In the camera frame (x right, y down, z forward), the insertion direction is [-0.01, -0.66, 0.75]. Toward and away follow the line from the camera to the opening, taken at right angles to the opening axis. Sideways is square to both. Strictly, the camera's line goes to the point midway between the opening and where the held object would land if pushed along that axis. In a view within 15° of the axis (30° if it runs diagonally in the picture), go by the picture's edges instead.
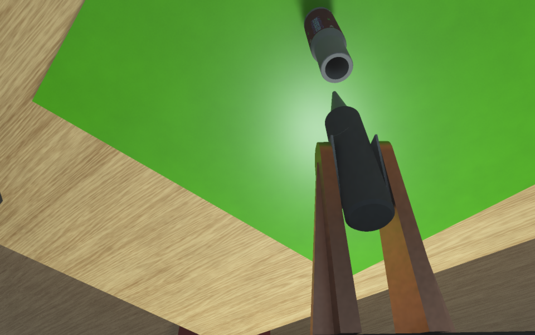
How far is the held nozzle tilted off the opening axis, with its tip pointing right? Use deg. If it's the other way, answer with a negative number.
1
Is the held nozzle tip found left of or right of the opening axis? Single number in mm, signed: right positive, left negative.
-5.2
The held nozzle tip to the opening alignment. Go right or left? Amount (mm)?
5.2 mm right
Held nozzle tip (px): (334, 93)
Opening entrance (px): (336, 68)
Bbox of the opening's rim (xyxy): [325, 56, 348, 79]
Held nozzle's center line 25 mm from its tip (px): (342, 122)
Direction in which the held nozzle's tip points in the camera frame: [0.01, -0.66, 0.75]
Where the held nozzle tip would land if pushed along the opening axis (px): (326, 69)
